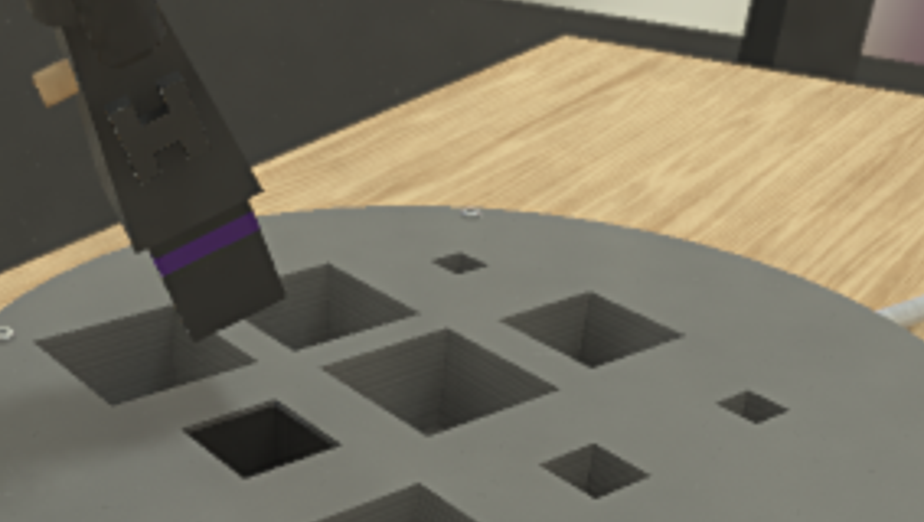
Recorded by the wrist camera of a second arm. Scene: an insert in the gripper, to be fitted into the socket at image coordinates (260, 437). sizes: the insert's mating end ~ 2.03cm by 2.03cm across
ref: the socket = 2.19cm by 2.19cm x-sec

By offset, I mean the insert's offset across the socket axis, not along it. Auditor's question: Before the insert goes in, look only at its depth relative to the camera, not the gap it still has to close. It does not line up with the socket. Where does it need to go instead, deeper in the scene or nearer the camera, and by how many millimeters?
Nearer the camera, 16.3 mm
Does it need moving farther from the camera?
No.
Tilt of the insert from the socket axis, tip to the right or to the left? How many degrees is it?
Right, 19°
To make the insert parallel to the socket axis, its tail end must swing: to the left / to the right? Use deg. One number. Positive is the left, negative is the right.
-19
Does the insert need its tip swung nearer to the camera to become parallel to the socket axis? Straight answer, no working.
Yes
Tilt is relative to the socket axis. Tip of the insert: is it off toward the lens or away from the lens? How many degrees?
Away from the lens, 12°
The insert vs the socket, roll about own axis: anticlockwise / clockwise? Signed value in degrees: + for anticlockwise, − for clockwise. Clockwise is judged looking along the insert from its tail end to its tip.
-18
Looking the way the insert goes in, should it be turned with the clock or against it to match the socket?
Against it
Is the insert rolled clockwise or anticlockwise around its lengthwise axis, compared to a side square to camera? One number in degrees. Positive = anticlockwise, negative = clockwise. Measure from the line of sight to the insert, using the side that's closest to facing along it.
4
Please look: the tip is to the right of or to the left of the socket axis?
Left
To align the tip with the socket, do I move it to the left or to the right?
Right
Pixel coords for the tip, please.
(226, 296)
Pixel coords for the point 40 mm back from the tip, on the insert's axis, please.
(150, 120)
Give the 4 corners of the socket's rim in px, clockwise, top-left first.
(185, 429), (274, 401), (337, 444), (245, 476)
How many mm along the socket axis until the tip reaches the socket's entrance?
22.9 mm
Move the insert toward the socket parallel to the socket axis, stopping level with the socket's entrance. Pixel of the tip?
(227, 398)
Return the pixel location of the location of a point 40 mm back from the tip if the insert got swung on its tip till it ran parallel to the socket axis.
(223, 90)
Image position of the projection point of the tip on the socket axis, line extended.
(261, 331)
